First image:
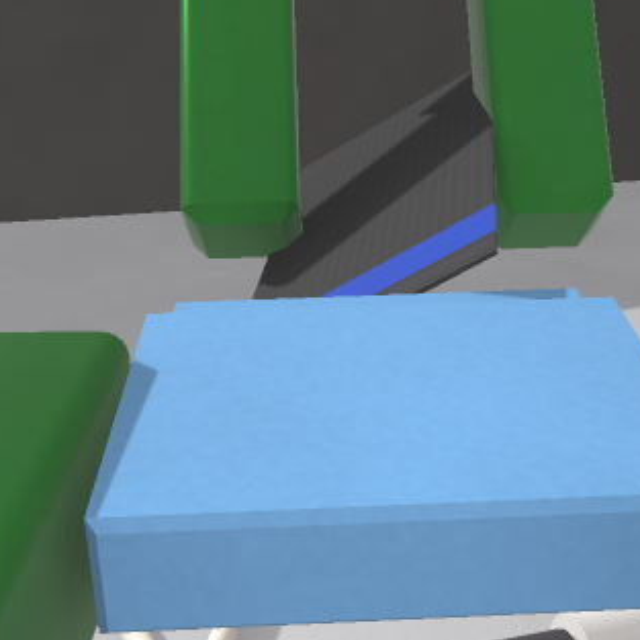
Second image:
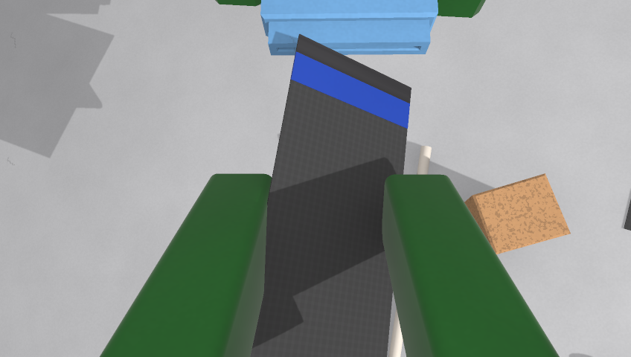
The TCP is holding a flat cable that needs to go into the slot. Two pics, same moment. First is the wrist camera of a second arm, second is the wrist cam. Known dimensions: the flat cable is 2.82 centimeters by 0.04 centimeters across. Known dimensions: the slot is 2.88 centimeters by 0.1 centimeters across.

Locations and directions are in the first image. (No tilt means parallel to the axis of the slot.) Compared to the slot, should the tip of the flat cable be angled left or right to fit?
Right.

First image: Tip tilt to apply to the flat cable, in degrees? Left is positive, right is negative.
-8.2°

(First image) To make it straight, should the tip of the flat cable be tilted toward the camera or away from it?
The tip should be tilted 3.1° toward the camera.

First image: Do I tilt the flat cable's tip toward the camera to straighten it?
Yes.

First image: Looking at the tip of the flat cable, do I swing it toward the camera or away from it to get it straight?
Toward

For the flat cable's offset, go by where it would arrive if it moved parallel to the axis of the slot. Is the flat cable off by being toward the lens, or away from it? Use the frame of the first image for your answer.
Away from the lens, 1 mm.

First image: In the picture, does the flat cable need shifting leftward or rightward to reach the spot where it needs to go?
It needs shifting rightward.
